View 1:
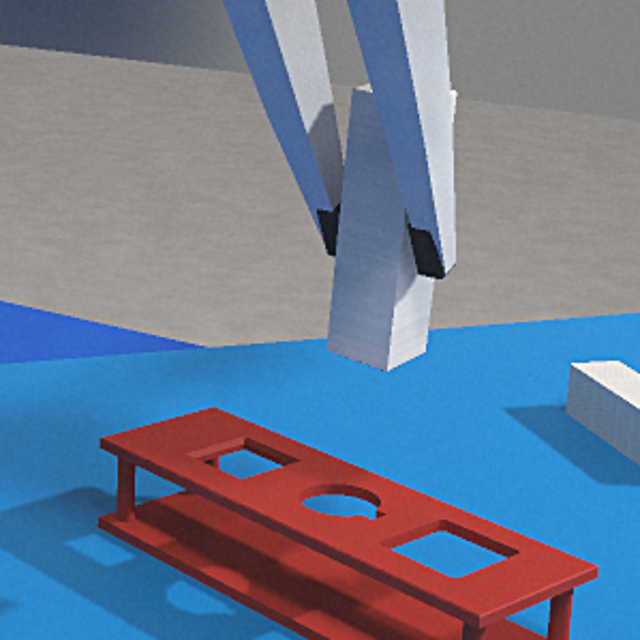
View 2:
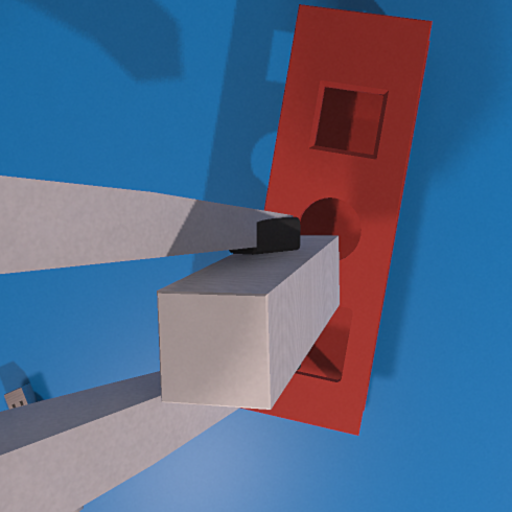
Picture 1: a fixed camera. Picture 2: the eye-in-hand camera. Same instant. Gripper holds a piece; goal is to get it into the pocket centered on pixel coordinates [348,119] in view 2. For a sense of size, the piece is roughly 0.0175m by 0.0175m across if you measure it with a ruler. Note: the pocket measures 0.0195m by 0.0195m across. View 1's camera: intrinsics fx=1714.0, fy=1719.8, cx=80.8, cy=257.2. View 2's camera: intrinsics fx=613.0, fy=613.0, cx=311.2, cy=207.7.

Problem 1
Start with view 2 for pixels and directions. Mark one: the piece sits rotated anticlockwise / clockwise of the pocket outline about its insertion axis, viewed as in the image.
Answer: anticlockwise
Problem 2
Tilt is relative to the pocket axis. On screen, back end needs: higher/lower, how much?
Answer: Higher, 5°
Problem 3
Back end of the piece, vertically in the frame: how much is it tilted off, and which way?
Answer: 5°, down
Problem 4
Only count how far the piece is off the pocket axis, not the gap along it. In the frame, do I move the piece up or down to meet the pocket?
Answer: up
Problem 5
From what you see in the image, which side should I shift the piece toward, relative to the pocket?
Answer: The right
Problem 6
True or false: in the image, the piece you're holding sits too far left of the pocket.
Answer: True
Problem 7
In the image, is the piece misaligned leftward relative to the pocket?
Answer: Yes
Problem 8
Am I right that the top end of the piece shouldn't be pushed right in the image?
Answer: No
